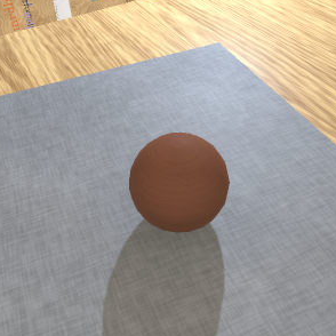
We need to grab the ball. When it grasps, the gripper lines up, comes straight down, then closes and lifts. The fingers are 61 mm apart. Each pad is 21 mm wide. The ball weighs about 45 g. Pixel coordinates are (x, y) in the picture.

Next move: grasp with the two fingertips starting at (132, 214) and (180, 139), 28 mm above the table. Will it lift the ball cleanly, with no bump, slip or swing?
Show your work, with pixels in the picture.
Way in: clear.
The fingers overlap it by 25 mm from their tips.
Width at the pads: 51 mm
Once gripped, the pads press on it about 15° from head-on.
Weight: about 45 g
Center of mass: (178, 182), 12 mm horizontally from the middle of where it's gripped
The pads can hold that.
Answer: Yes.
